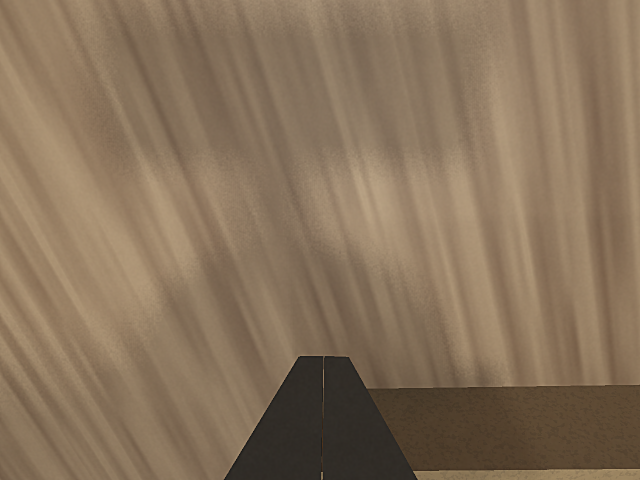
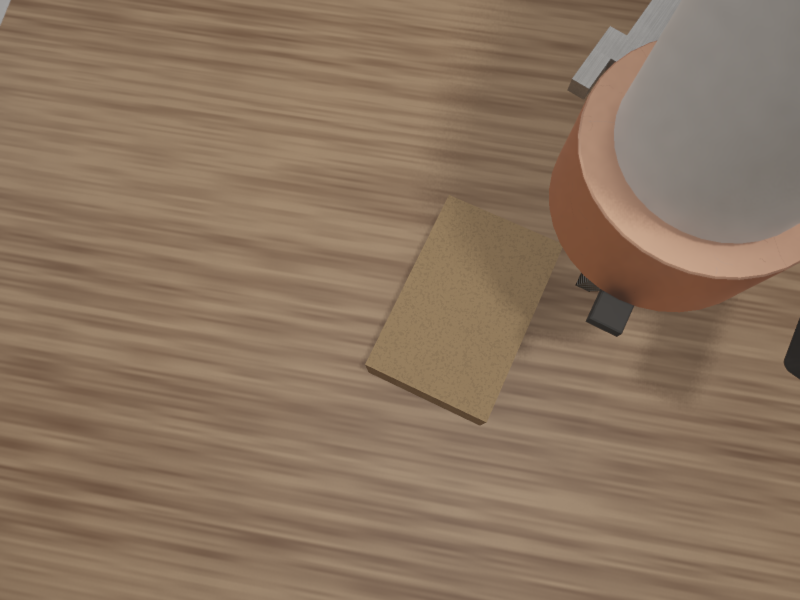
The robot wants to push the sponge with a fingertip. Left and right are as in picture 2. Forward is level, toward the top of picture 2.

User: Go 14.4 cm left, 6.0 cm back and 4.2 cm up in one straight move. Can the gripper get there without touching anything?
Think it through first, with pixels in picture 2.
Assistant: Path of the gripper's tip: (585, 279) to (262, 396)
Height above the table: 1.4 cm to 5.6 cm
After 2.2 cm, a finger hits the sponge at (538, 299).
Answer: No.
